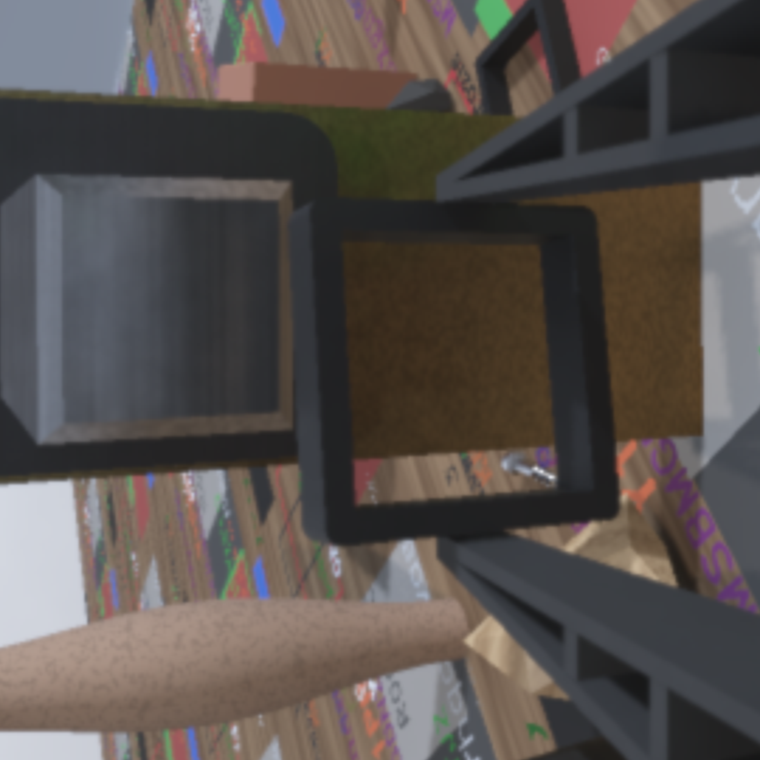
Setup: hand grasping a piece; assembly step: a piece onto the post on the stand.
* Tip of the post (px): [174, 307]
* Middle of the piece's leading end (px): [440, 368]
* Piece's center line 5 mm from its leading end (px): [465, 365]
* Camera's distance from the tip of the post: 10.5 cm
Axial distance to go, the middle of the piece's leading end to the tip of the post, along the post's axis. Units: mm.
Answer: Can't tell exactly from nearly end-on: probably 0 to 8 mm. A side view would settle it.
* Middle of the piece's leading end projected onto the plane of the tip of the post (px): [424, 365]
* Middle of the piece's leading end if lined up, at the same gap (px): [184, 308]
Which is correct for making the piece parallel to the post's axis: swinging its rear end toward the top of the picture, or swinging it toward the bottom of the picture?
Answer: Down
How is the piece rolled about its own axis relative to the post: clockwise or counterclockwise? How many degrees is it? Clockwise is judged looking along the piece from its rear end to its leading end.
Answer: 0.4° clockwise
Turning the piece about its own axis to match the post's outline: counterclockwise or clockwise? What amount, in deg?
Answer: 0.4° counterclockwise
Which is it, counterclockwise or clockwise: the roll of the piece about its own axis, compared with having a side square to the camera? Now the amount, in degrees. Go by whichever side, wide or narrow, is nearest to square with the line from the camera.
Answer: 5.5° clockwise
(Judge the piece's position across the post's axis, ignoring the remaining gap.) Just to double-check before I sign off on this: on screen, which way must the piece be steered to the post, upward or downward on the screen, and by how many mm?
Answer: Upward, 2.1 mm
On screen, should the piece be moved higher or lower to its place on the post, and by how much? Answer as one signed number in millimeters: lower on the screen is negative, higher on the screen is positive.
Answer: +2.1 mm
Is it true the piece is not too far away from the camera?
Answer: No
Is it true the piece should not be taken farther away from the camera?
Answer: Yes
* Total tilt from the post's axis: 8.1°
